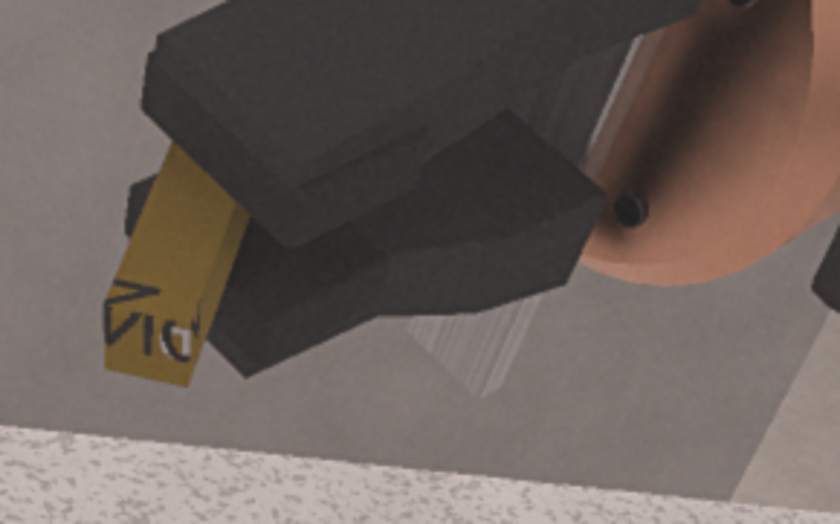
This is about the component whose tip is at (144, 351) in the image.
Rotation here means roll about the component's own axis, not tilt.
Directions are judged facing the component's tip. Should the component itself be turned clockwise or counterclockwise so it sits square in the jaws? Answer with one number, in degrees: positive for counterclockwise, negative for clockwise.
-6.3

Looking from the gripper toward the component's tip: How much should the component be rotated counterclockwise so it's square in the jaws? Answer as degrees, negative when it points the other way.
+6.3

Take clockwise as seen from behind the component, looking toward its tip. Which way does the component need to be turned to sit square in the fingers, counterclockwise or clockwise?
Counterclockwise

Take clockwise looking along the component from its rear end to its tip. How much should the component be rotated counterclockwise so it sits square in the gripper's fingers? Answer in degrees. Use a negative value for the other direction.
+6.3
